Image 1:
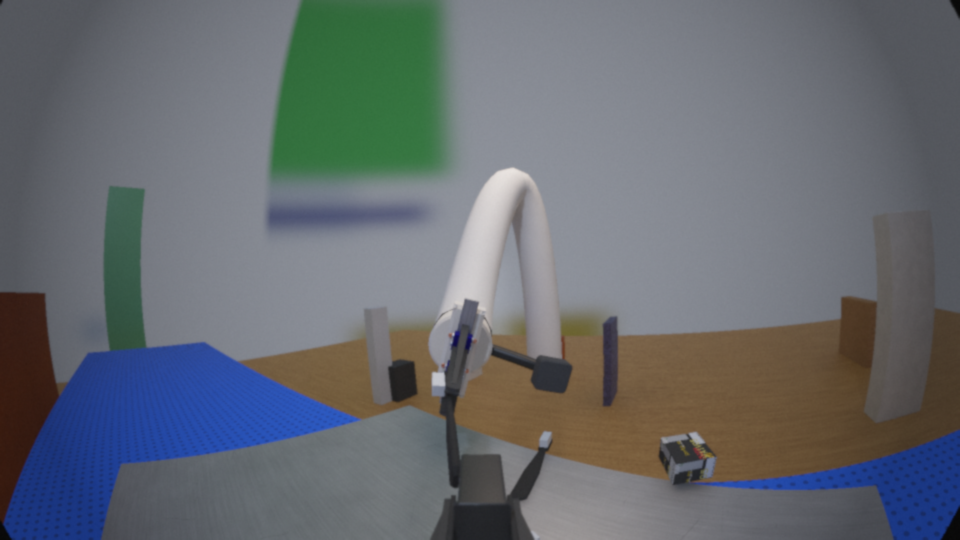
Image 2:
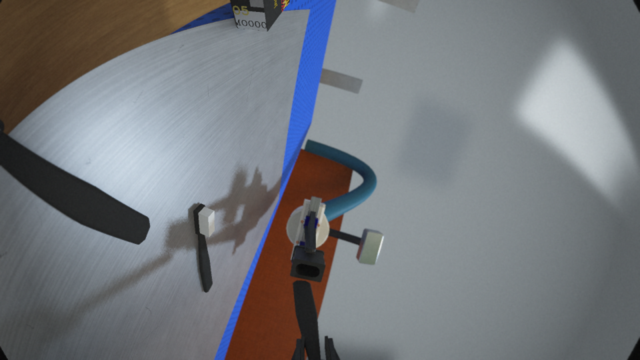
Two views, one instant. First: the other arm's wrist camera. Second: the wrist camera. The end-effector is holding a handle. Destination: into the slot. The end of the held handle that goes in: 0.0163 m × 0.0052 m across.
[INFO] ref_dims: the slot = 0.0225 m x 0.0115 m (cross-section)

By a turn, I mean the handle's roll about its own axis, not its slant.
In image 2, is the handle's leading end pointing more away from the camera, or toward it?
away

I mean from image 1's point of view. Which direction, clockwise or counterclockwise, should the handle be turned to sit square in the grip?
clockwise
